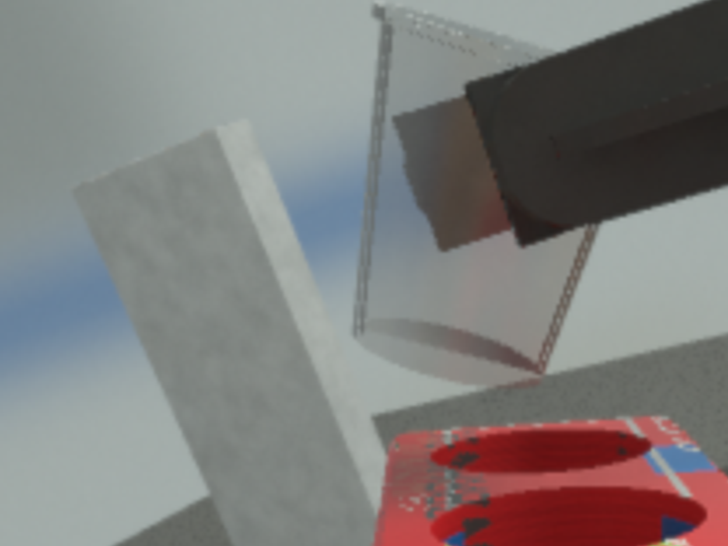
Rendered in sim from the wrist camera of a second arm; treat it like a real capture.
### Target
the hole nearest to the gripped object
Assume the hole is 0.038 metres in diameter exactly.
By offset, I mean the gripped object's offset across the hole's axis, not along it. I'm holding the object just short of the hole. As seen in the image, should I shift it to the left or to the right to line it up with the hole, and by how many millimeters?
To the right, 14.4 mm
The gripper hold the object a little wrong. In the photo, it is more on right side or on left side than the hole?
Left side
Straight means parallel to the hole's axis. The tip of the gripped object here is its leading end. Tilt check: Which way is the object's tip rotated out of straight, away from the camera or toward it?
The tip is rotated 7° away from the camera.
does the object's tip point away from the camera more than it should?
yes
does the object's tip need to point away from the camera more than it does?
no
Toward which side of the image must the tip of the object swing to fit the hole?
Right
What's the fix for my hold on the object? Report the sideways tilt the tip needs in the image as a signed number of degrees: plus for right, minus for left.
17°
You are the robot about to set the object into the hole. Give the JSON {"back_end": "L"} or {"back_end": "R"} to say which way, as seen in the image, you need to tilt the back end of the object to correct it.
{"back_end": "L"}
